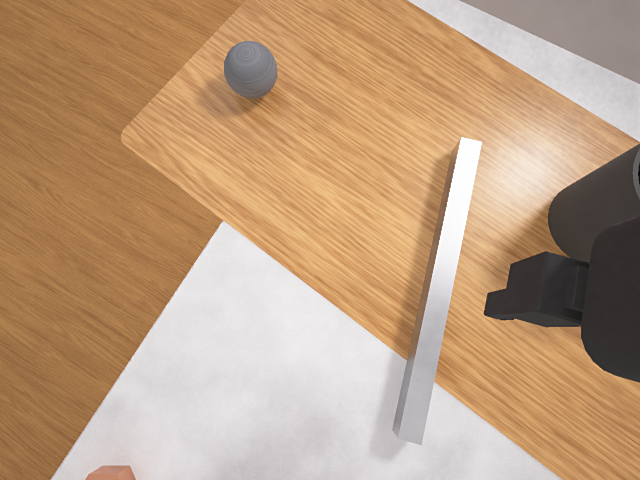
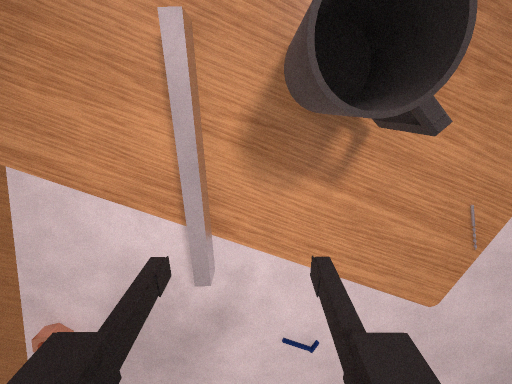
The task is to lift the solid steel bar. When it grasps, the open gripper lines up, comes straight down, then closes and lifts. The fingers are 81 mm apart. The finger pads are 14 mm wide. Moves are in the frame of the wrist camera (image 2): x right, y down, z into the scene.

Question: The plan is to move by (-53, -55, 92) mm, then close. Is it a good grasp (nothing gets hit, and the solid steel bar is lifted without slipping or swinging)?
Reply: Yes
